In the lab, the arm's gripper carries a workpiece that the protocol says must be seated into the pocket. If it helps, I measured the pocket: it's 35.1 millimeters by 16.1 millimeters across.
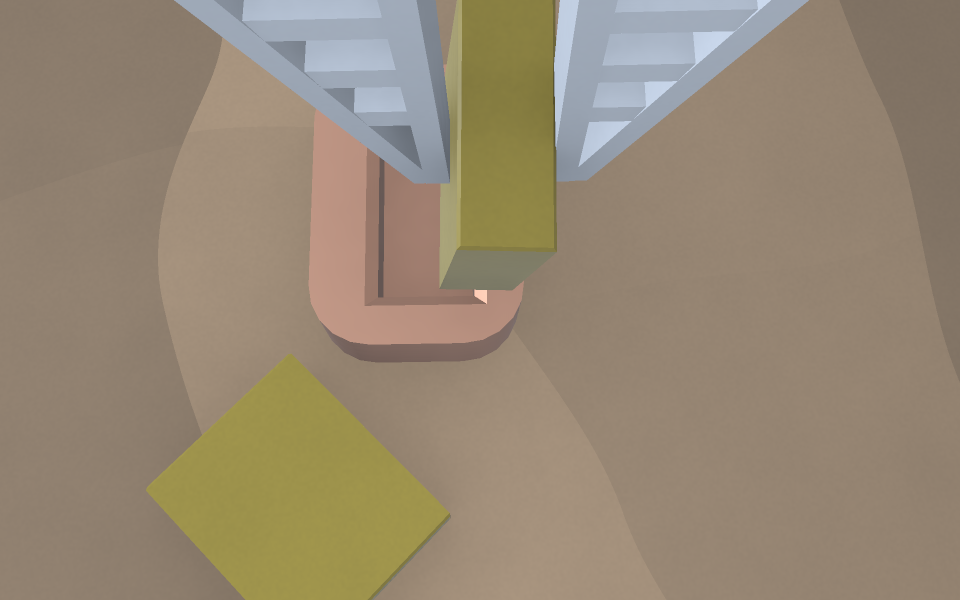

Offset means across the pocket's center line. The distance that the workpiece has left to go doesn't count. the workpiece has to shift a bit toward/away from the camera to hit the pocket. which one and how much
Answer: away, 4.2 mm

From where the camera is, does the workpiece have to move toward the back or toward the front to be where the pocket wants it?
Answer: back

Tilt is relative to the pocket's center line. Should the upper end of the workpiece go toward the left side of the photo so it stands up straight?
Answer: Yes

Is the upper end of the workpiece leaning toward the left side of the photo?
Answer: No

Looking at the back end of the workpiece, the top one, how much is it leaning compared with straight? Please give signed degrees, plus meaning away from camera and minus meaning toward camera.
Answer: -9.9°

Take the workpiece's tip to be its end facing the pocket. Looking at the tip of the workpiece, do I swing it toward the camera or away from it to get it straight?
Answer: Toward

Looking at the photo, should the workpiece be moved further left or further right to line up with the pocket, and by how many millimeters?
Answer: Further left, 8.3 mm
